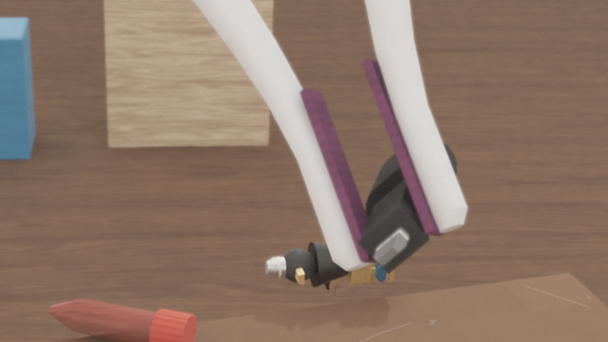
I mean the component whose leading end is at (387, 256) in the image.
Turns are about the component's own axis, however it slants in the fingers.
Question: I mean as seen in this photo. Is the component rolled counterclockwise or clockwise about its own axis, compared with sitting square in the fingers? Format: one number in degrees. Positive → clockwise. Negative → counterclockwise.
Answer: -17.0
